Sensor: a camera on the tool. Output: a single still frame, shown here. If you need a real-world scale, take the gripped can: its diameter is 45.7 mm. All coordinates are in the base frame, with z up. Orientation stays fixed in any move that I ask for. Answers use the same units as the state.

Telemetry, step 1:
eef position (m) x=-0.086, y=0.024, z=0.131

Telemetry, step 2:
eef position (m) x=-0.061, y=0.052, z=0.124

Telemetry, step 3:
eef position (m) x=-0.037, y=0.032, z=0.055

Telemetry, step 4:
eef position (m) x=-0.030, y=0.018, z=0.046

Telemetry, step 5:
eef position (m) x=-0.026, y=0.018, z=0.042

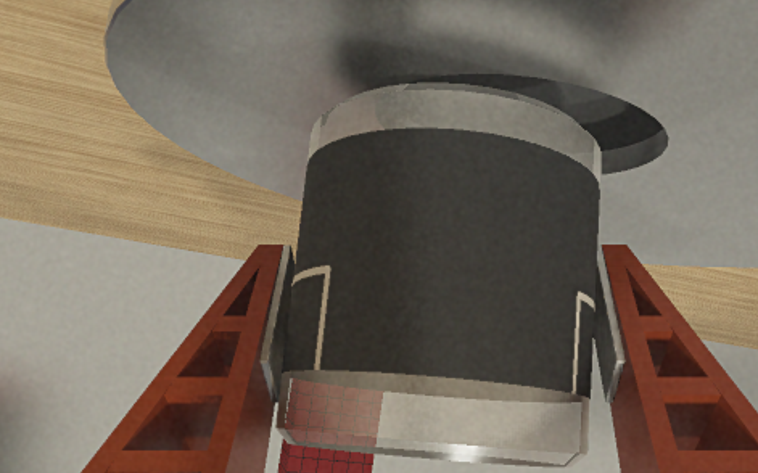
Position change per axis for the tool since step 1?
x=0.060, y=-0.006, z=-0.089
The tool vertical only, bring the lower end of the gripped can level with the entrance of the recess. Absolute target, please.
x=-0.026, y=0.018, z=0.038
